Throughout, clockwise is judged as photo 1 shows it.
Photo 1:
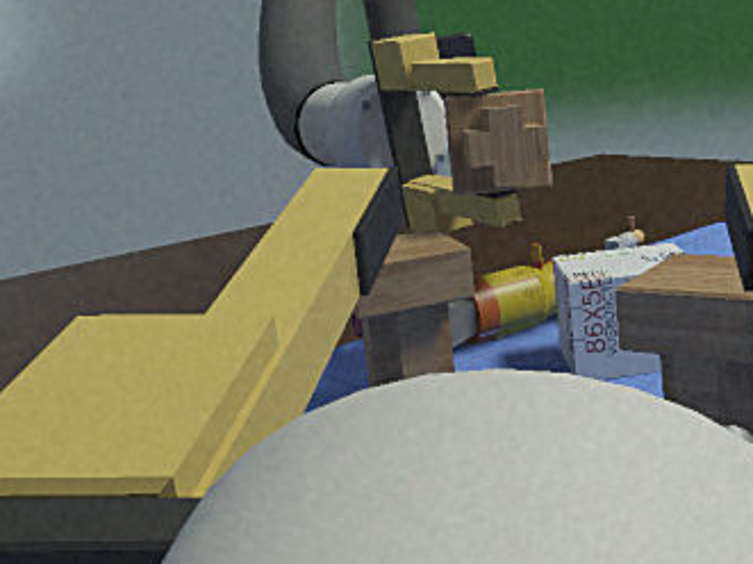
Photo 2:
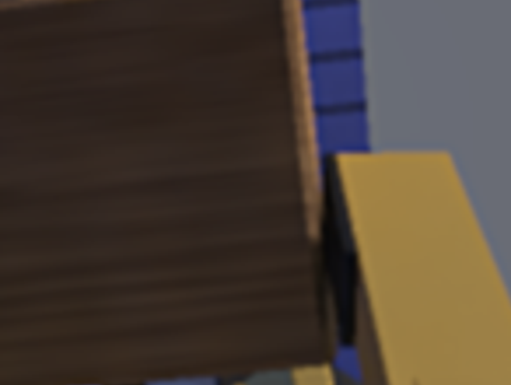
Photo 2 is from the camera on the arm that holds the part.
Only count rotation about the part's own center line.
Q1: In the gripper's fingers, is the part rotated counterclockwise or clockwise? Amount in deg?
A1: 6 degrees clockwise
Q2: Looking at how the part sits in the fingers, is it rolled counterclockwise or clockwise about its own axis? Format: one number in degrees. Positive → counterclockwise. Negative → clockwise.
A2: -6
